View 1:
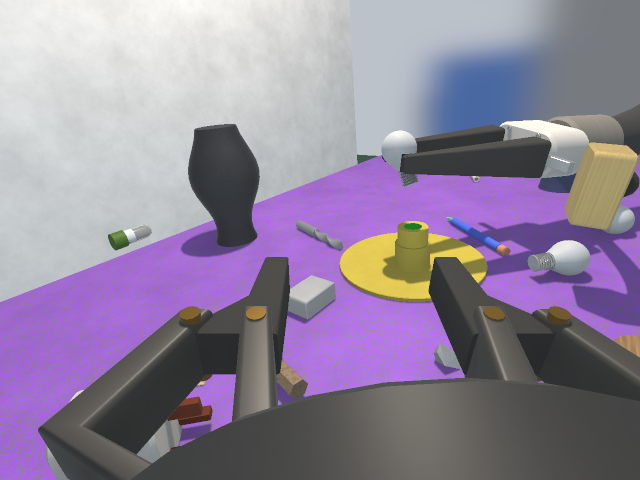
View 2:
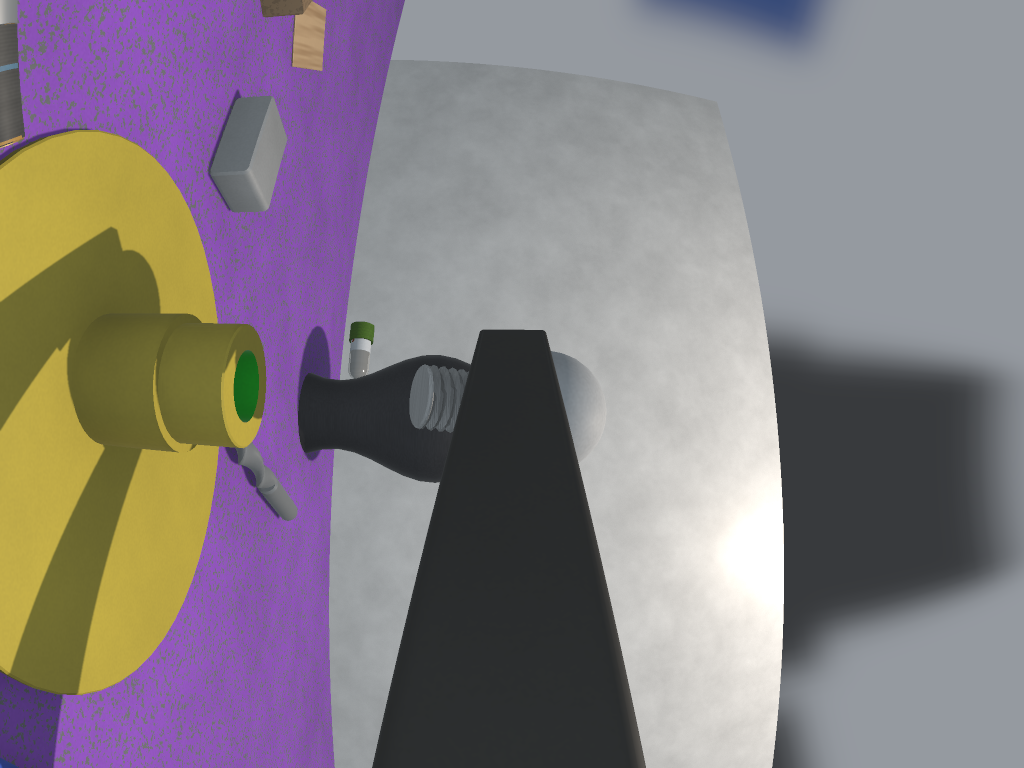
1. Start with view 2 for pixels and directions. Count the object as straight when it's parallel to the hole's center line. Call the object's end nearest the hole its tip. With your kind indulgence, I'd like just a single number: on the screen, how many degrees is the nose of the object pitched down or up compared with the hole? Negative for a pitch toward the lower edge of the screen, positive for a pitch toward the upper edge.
+5°

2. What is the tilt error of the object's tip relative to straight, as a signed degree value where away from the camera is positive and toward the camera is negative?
-21°

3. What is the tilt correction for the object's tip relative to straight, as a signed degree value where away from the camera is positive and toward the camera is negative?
+21°

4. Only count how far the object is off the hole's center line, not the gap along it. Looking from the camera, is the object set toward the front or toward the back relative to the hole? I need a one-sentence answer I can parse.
It is set toward the back.

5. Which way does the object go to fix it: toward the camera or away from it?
Toward the camera, 1.8 mm.
